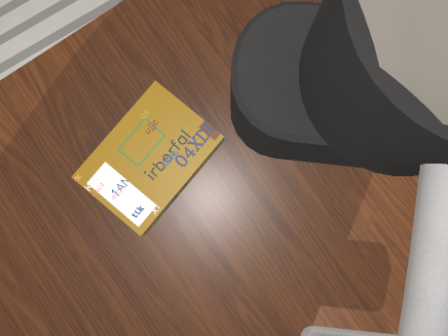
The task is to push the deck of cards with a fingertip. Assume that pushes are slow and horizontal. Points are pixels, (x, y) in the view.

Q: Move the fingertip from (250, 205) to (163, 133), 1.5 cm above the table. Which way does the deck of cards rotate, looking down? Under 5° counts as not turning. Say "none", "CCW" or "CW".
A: CCW
